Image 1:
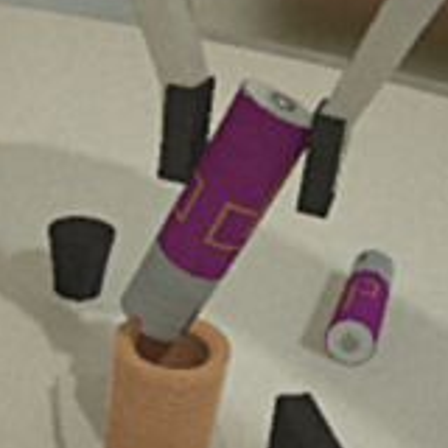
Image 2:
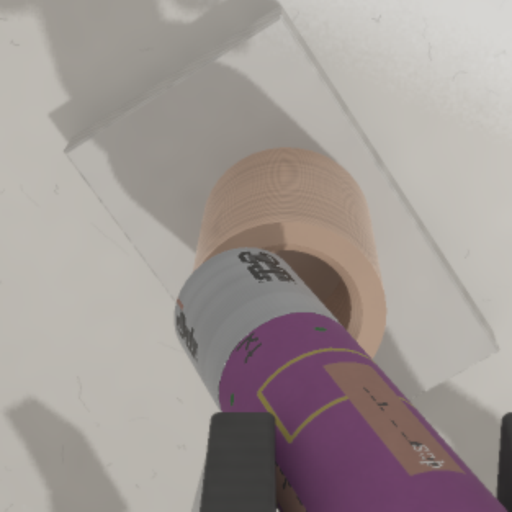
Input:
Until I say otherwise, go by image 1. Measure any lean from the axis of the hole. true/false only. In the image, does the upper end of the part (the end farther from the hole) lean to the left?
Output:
false
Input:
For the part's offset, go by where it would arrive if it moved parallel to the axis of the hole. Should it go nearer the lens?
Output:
Yes
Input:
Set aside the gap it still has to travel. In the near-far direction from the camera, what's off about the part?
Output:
It's too far from the camera.
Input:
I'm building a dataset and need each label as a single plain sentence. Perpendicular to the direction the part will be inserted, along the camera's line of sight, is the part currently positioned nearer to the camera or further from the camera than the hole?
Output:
It is positioned further from the camera.
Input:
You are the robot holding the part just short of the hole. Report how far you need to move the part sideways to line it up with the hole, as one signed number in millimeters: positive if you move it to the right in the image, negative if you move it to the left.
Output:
+6.4 mm
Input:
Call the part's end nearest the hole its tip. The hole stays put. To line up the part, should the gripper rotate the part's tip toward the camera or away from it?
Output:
Rotate the tip 6° toward the camera.
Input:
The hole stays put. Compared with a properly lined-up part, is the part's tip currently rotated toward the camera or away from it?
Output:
The tip is rotated 6° away from the camera.
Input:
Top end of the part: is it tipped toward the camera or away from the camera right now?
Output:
toward
